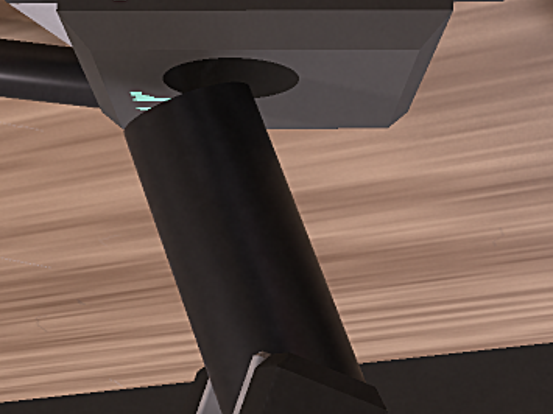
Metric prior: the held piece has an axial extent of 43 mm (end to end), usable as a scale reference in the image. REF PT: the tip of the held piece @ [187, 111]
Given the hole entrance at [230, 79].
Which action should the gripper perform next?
Tilt the held piece's rear end 21° left, pivoting on its tip. Move the held piece 3.3 mm right. Then push it straight in.
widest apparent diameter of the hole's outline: 136 px
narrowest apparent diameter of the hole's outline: 42 px
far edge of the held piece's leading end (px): [187, 128]
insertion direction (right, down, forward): [0.00, -0.94, 0.34]
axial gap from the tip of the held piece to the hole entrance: 2.7 mm
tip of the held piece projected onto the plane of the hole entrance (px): [187, 77]
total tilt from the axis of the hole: 21°
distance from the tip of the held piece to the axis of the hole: 3.3 mm
